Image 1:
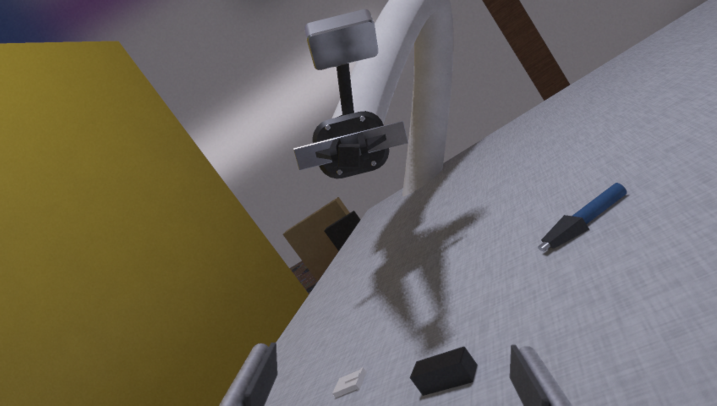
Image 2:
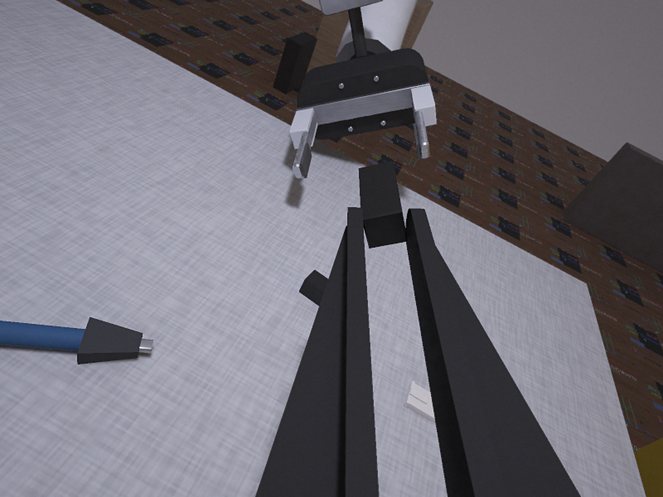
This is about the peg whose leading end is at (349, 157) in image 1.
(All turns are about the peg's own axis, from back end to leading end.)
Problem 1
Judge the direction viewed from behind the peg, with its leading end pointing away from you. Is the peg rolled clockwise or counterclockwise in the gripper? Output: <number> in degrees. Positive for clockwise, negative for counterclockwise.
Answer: -15

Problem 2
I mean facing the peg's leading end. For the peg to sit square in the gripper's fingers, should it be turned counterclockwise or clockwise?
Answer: Counterclockwise

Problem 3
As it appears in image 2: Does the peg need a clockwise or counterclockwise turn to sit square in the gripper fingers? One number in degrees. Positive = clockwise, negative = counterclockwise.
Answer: 15
